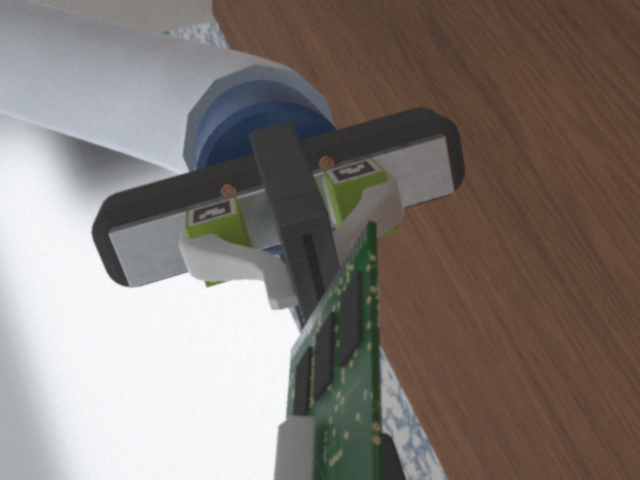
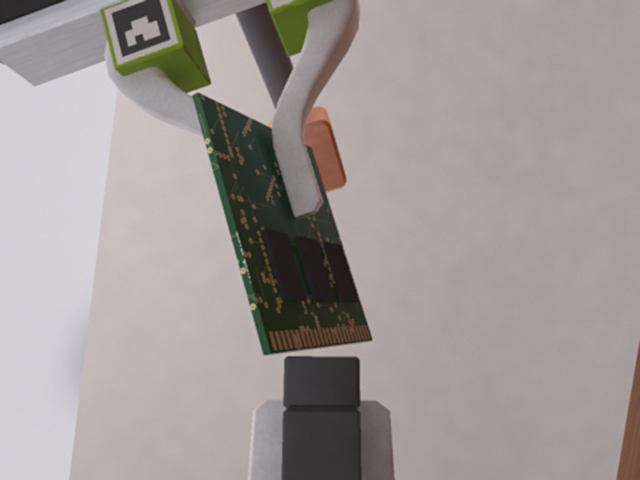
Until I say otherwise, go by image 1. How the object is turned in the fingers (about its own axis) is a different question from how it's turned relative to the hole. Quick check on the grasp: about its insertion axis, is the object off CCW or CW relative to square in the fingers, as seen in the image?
CW
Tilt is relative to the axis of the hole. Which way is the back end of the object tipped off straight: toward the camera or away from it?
The back end is tipped away from the camera.
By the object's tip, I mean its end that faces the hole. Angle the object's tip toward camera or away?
away
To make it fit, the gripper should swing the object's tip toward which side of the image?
Left
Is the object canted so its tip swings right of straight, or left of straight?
Right
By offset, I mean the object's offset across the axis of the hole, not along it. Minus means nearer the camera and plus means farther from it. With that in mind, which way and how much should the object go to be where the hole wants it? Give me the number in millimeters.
+13.6 mm
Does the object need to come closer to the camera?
No.
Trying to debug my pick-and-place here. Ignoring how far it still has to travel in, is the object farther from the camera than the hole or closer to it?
Closer
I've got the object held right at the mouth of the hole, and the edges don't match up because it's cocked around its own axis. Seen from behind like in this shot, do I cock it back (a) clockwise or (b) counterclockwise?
b
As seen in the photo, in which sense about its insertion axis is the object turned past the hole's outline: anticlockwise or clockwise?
clockwise
